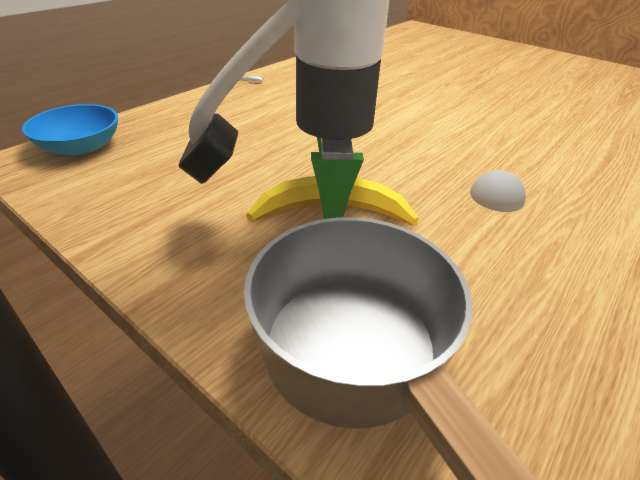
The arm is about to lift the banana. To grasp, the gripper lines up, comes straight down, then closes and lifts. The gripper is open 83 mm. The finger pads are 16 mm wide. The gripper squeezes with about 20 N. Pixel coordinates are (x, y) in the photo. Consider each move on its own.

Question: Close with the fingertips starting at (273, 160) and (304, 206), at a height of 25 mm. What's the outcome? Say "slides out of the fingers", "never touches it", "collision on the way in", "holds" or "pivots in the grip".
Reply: never touches it

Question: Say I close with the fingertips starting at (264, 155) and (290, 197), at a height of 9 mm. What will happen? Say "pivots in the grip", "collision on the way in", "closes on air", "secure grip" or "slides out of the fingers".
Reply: collision on the way in

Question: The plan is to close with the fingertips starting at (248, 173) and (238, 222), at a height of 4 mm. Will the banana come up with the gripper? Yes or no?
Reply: No
